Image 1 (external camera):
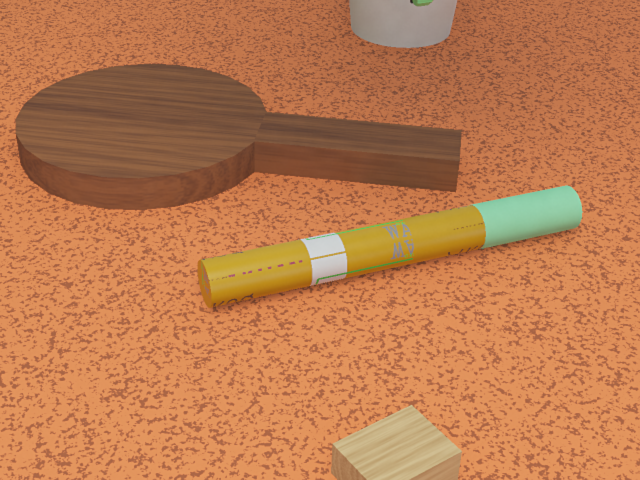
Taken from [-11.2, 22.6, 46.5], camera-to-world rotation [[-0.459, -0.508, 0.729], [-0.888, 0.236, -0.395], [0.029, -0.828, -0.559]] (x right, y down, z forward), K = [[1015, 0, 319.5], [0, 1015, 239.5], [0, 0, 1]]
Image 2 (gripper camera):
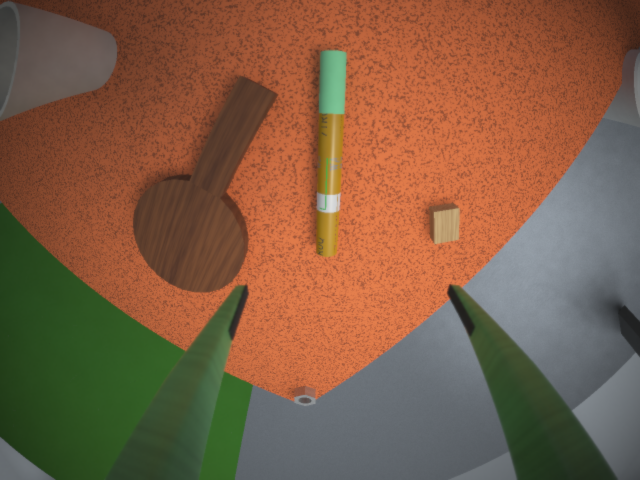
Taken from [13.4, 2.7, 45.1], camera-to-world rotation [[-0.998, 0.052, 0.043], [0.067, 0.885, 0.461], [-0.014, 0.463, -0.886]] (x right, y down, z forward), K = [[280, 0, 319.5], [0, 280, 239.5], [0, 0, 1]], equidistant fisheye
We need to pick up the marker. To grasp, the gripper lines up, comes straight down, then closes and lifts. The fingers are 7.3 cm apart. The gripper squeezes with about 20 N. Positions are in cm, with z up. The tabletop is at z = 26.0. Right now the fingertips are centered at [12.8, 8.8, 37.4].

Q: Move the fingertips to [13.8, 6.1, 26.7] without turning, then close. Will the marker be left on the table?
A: No.

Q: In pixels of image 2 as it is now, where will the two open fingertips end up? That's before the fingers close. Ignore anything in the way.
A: [266, 156] and [375, 156]

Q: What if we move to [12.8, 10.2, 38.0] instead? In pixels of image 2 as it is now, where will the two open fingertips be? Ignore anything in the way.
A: [253, 328] and [445, 326]

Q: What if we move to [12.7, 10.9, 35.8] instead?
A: [268, 305] and [429, 304]

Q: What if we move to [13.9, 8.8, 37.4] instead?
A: [219, 289] and [419, 291]

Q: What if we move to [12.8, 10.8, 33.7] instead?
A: [272, 276] and [415, 276]
